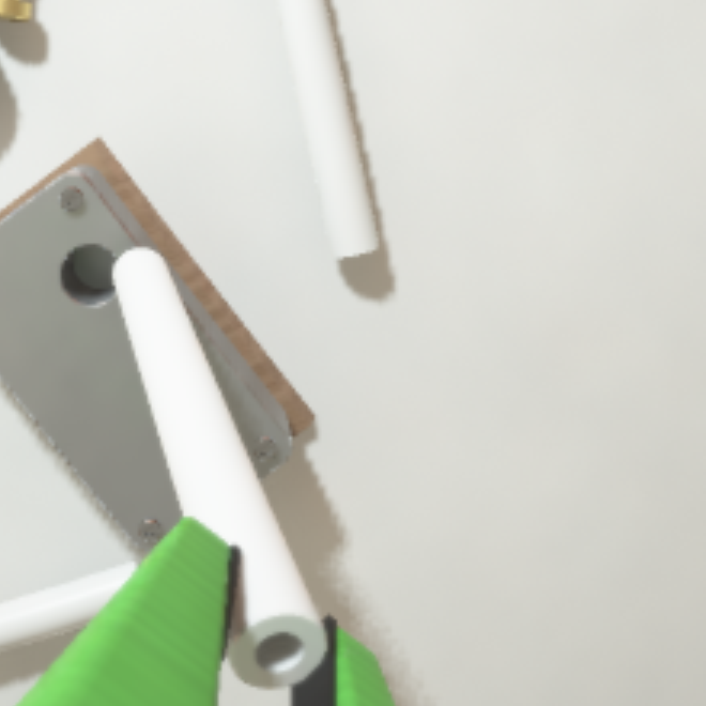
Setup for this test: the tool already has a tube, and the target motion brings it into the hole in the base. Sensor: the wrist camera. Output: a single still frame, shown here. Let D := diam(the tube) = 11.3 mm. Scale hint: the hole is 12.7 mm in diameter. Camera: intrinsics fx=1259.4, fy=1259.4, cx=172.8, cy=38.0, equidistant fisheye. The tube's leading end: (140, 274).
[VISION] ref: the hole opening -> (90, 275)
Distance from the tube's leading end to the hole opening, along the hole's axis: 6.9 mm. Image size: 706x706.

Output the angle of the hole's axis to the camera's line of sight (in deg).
10°

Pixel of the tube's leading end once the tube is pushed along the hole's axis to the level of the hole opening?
(142, 269)

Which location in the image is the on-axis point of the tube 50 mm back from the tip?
(175, 373)

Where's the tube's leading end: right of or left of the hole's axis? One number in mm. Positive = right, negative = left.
10.9

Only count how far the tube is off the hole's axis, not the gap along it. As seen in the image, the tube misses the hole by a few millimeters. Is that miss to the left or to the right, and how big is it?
To the right, 10.9 mm

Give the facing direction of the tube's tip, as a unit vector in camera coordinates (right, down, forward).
[-0.14, -0.15, 0.98]

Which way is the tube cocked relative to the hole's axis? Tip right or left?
left

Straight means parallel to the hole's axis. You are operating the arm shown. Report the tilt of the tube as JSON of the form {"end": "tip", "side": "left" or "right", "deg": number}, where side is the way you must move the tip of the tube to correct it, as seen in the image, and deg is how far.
{"end": "tip", "side": "right", "deg": 10}

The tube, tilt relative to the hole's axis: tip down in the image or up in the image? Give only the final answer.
up
